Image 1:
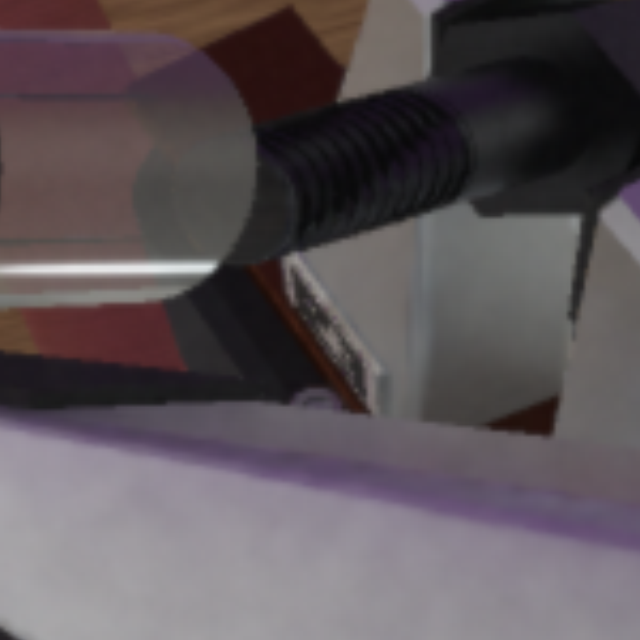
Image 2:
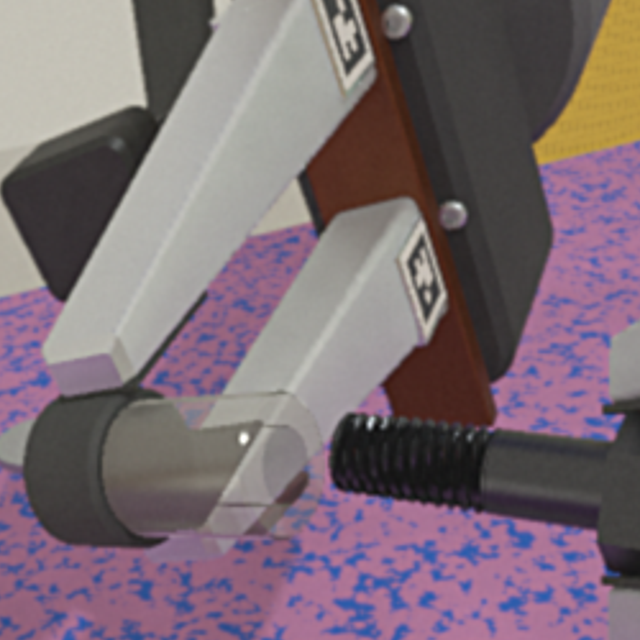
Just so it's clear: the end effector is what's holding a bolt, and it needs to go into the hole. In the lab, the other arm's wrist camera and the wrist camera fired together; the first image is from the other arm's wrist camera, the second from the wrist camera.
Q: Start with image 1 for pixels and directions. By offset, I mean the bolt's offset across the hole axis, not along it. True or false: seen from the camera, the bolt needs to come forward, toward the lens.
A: True
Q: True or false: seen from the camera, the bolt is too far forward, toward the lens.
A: False
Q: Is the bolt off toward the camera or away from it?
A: away
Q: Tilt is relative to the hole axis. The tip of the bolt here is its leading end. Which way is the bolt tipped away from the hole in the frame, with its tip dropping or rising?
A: dropping
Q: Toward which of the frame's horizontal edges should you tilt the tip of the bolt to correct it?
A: Toward the top edge
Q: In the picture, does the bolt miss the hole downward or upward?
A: It misses downward in the picture.
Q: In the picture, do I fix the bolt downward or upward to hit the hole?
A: Fix it upward in the picture.
